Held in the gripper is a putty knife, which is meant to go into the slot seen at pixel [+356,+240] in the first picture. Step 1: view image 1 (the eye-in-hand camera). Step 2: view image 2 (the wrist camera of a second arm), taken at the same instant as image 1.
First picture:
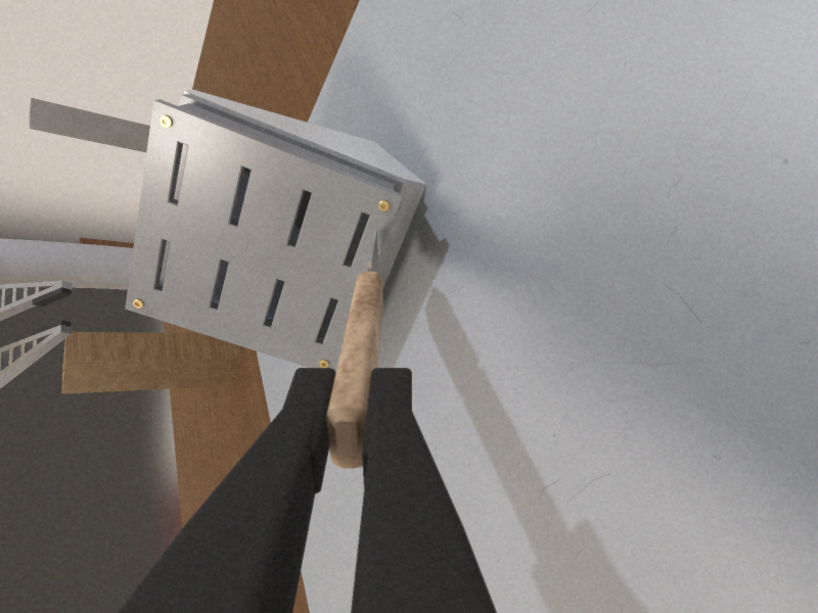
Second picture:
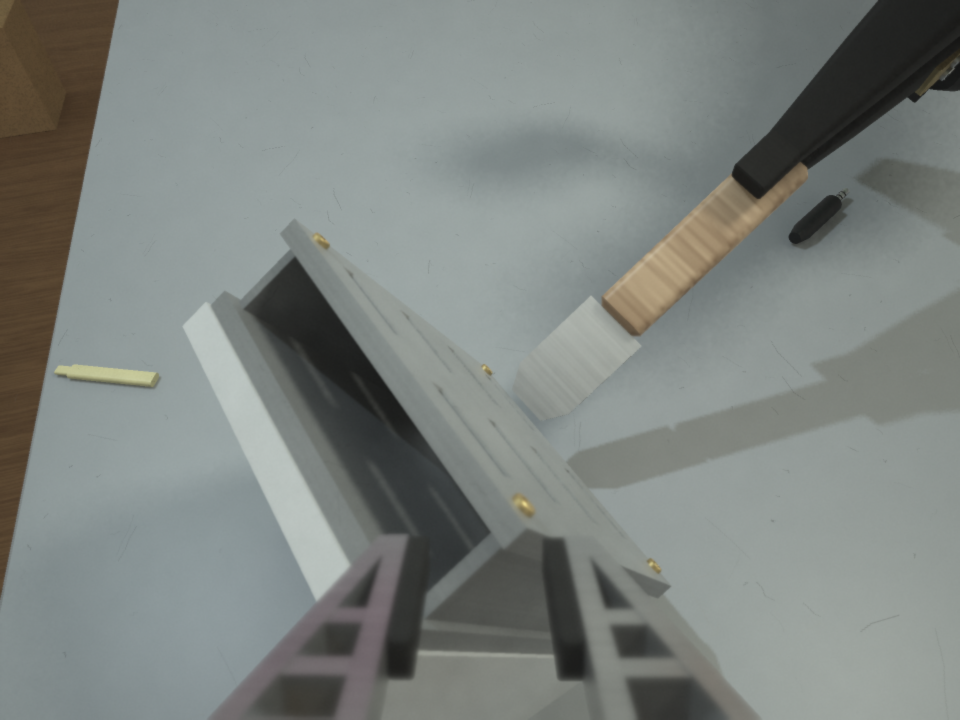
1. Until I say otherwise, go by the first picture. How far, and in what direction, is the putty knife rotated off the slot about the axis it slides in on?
22 degrees counterclockwise
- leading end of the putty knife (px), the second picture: (526, 405)
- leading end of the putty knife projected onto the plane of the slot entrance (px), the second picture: (520, 410)
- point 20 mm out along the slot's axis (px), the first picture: (350, 259)
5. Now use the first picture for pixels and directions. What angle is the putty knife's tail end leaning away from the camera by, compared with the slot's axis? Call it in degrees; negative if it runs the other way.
0
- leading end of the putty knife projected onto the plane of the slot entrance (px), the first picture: (377, 247)
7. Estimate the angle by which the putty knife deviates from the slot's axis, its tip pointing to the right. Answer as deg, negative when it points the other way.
-1
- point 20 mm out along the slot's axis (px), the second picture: (556, 357)
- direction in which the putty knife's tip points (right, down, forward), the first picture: [0.00, -0.47, 0.88]
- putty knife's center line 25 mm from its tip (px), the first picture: (373, 274)
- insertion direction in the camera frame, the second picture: [-0.71, 0.69, 0.09]
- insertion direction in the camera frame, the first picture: [0.01, -0.47, 0.88]
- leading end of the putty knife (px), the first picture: (377, 249)
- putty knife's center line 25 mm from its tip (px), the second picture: (583, 351)
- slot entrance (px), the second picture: (509, 402)
